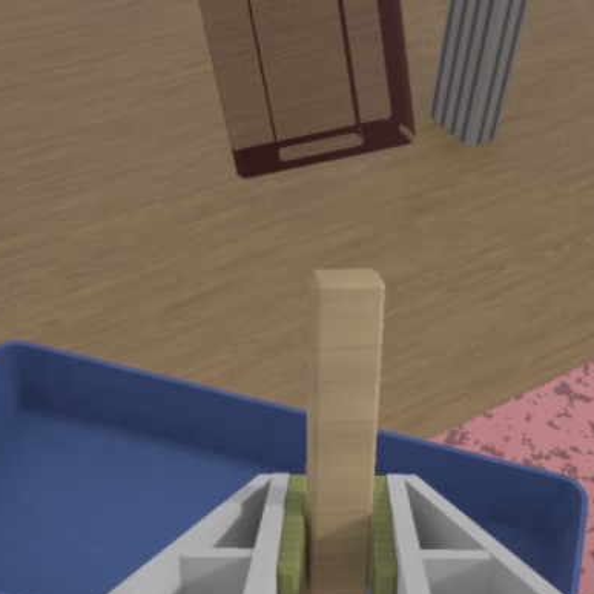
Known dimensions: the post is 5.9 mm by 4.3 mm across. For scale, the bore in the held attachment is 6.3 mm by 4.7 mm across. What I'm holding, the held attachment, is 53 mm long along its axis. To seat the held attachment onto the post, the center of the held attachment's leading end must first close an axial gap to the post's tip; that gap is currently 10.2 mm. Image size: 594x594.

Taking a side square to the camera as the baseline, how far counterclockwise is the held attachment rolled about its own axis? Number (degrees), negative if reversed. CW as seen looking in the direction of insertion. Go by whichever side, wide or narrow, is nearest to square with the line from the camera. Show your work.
Across its leading end, its midline runs from (234,164) to (403,128)
Square to the camera, that would run from (234,163) to (404,130)
So it's rolled about 5° counterclockwise
Answer: 5

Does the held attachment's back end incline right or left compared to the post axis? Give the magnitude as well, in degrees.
11° left

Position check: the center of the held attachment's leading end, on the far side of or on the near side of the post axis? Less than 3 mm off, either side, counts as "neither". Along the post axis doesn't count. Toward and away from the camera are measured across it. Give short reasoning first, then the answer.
Leading end at (319,146), post at (346,275)
Gap along the axis ≈ 10.2 mm
Pushed straight on, it lands at (316,281)
Its miss has a component of 7.4 px to the near side
Scale that way ≈ 3.64 px/mm
Offset = 7.4 / 3.64 = 2.0 mm
Answer: neither

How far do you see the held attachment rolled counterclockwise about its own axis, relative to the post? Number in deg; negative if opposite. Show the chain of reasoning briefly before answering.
Across its leading end, its midline runs from (234,164) to (403,128)
Matched to the post, that would run from (234,165) to (403,128)
So it's rolled about 2° clockwise
Answer: -2

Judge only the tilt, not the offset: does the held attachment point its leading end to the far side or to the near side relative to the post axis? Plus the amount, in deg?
2° to the far side
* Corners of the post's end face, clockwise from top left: (308,268), (376,267), (386,282), (315,283)
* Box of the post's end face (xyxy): [308, 267, 386, 283]
